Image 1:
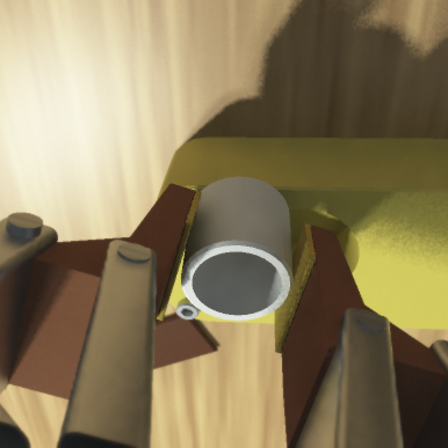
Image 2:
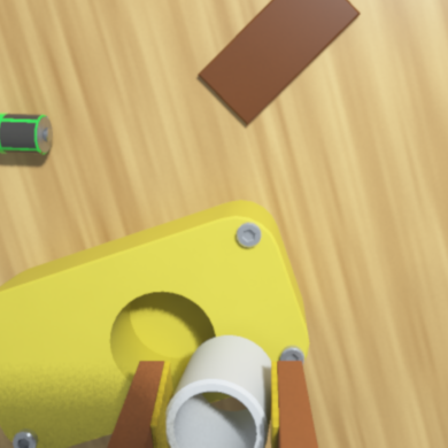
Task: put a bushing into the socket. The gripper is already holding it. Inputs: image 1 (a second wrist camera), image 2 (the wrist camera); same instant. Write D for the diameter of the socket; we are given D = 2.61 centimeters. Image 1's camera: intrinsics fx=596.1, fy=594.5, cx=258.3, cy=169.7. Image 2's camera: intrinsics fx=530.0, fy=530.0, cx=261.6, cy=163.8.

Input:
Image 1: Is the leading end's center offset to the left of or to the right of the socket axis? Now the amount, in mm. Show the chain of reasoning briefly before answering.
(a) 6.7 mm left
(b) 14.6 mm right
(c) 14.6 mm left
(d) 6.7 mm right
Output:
Leading end at [240, 216], socket at [302, 253]
Gap along the axis ≈ 2.4 mm
Pushed straight in, it lands at [241, 209]
Its miss has a component of 64.7 px left
Scale that way ≈ 4.43 px/mm
Offset = 64.7 / 4.43 = 14.6 mm
So: c

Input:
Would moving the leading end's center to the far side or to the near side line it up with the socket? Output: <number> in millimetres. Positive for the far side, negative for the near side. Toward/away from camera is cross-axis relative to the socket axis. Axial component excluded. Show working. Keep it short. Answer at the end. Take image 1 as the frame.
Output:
Image 1: leading end at [240, 216], socket at [302, 253]
Image 2: leading end at [230, 377], socket at [163, 343]
Let g be the gap along the axis, d the offset away from image 1's camera, and s the offset to the right in image 1
s ≈ -14.6 mm
In image 1 it looks -7.4 mm out along the axis: 0.67 g + 0.74 d + 0.06 s = -7.4
In image 2 it looks 1.0 mm out along the axis: 0.47 g - 0.7 d + 0.54 s = 1.0
Solving: g = 2.5 mm, d = -11.0 mm
So: 11.0

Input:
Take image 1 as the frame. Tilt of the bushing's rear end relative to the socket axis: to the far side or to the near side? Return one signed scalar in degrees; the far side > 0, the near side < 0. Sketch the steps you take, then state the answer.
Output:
Leading end at [240, 216]
20 mm back along its center line: [237, 283]
If it were straight, that would be at [228, 282]
The difference has a component of 0.8 px to the far side
At about 3.76 px/mm, that's 0.8 / 3.76 = 0.2 mm
Its rear end leans asin(0.2 / 20) = 1° that way, so its leading end points to the near side
So: 1

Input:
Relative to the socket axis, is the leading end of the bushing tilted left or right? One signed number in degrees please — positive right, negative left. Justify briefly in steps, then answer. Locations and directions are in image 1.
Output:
Leading end at [240, 216]
20 mm back along its center line: [237, 283]
If it were straight, that would be at [228, 282]
The difference has a component of 8.2 px right
At about 5.25 px/mm, that's 8.2 / 5.25 = 1.6 mm
Its rear end leans asin(1.6 / 20) = 5° that way, so its leading end points left
So: -5
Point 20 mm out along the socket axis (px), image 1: [299, 319]
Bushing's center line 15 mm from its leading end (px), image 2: [219, 415]
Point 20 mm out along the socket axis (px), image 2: [143, 387]
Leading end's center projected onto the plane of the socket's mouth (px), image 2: [231, 372]

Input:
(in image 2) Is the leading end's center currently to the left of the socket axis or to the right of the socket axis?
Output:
Right

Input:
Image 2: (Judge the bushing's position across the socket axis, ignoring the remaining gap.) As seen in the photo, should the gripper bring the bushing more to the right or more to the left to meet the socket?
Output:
It should bring it more to the left.
